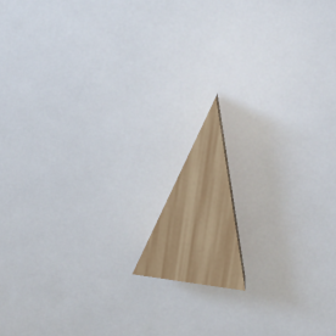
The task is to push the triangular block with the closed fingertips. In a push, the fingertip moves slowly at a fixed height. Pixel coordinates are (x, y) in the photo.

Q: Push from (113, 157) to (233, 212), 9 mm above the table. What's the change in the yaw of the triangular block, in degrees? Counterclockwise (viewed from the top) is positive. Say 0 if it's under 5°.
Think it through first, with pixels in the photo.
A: In the photo, it goes mostly right.
The center of mass is at (198, 218).
The push's line passes above the center of mass.
Pushing right, above the center of mass, turns it clockwise.
Answer: -47
